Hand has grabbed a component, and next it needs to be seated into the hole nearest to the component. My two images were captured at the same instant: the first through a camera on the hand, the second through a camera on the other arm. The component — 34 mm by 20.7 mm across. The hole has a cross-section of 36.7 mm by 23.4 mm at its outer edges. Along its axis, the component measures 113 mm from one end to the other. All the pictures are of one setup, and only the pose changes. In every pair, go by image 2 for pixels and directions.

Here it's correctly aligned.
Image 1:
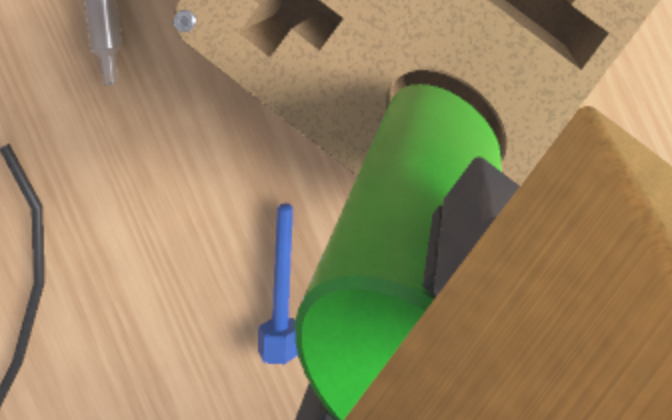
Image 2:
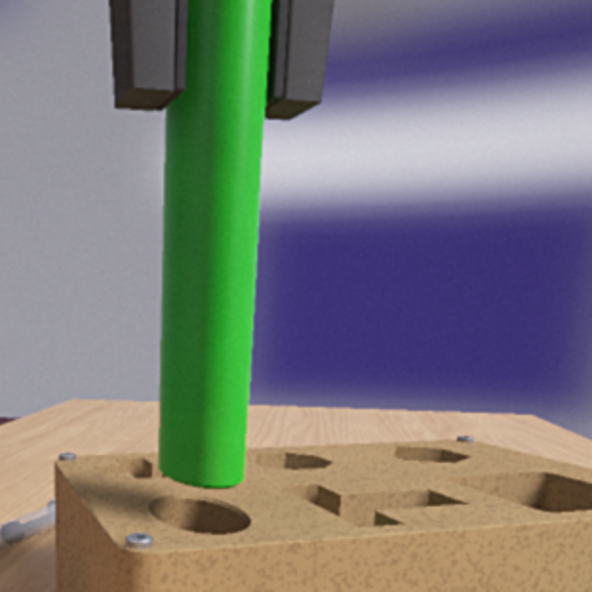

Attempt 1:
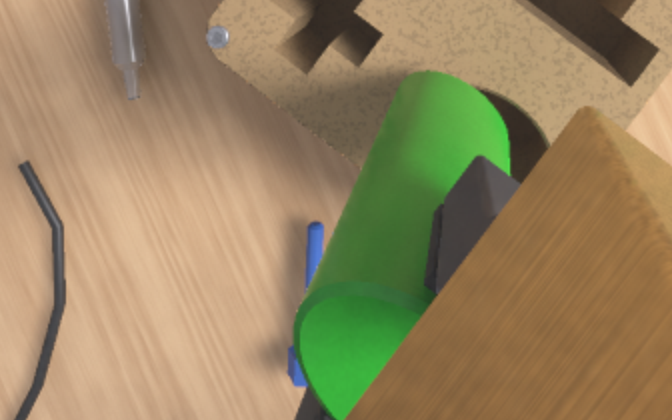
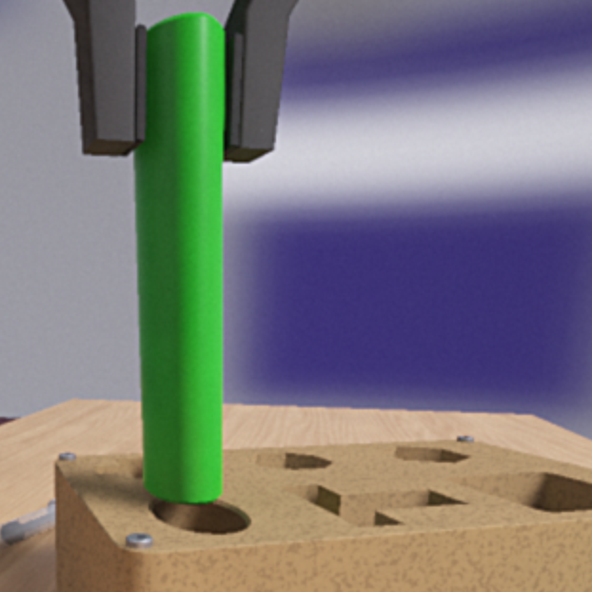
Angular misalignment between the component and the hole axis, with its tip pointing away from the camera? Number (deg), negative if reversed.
1
